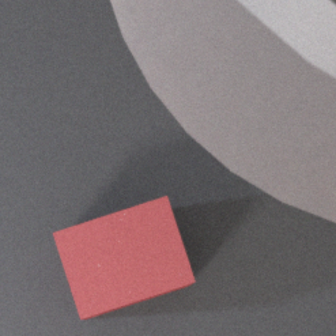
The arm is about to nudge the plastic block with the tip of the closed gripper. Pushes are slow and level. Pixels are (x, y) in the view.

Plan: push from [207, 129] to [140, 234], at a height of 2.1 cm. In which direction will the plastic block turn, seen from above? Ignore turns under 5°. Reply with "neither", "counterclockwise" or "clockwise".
neither
